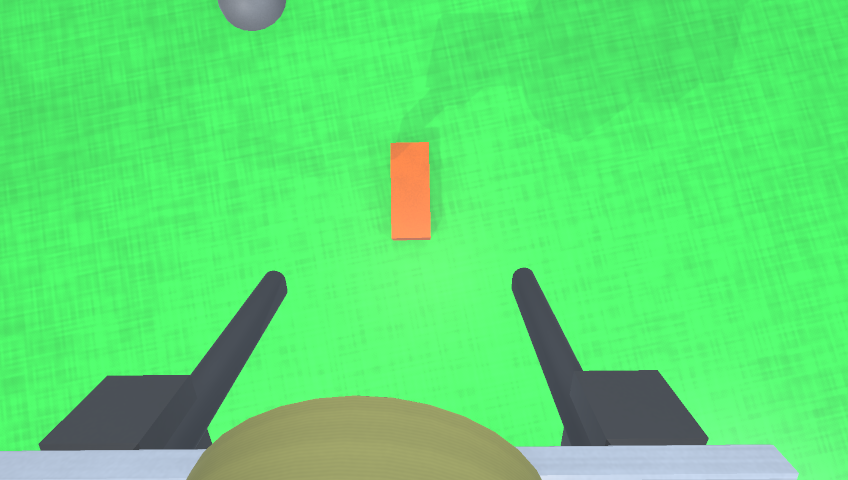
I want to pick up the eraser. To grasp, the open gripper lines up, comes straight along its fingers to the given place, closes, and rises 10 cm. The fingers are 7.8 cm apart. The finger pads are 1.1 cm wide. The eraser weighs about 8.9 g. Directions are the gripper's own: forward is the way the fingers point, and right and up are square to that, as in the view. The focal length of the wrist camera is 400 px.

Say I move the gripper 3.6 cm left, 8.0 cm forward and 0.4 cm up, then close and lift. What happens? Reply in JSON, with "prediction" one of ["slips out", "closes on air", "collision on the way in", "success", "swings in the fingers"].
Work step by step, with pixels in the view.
Open fingertips: [265, 200] and [412, 198]
Their height above the table: 0.6 cm
Way in: a finger hits the eraser at [419, 210].
Answer: {"prediction": "collision on the way in"}

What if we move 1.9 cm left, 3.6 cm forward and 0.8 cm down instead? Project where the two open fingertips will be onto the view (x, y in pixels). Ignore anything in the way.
[273, 256] and [449, 254]

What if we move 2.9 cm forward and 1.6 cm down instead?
[314, 281] and [495, 279]

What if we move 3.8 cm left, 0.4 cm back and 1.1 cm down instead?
[182, 316] and [403, 313]

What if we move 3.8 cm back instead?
[242, 355] and [539, 352]
